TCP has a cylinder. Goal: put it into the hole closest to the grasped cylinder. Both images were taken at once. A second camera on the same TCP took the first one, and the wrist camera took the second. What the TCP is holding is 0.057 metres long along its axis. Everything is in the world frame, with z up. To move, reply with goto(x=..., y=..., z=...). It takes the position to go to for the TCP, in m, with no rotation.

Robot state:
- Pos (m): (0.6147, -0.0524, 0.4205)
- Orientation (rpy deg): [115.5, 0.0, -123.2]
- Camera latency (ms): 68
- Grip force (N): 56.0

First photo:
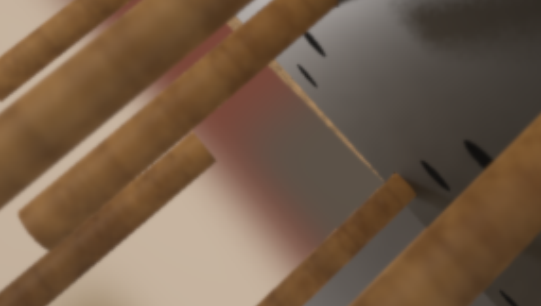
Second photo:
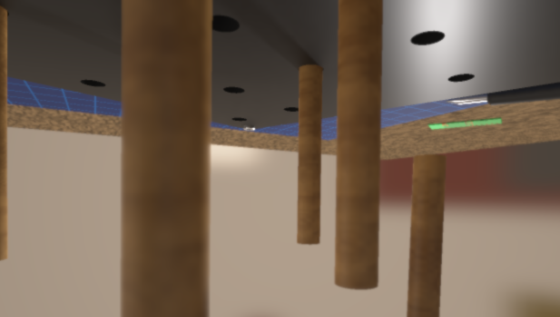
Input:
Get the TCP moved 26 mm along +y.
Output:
goto(x=0.6147, y=-0.0264, z=0.4205)
